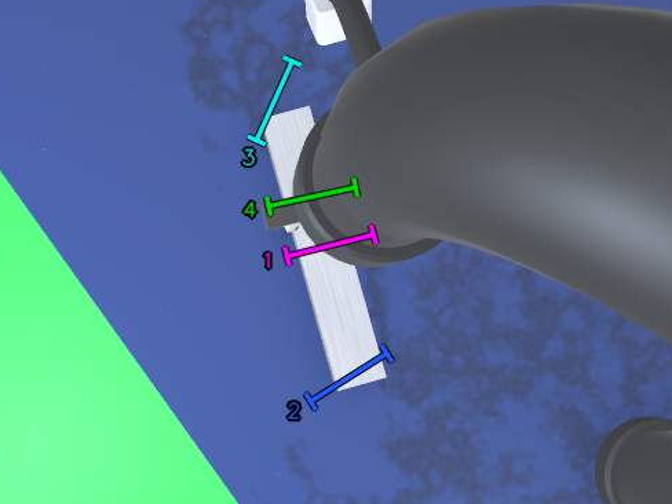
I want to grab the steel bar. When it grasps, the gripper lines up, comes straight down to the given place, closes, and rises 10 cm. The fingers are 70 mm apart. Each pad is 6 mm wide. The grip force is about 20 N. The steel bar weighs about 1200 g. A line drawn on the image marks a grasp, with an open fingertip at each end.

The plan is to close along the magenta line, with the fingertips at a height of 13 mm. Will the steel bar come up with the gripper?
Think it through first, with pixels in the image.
Open fingertips: (287, 256) and (373, 234)
Way in: clear.
The fingers overlap it by 5 mm from their tips.
Width at the pads: 38 mm
Once gripped, the pads press on it head-on.
Weight: about 1200 g
Center of mass: (322, 247), 0 mm horizontally from the middle of where it's gripped
The pads can hold that.
Answer: Yes.
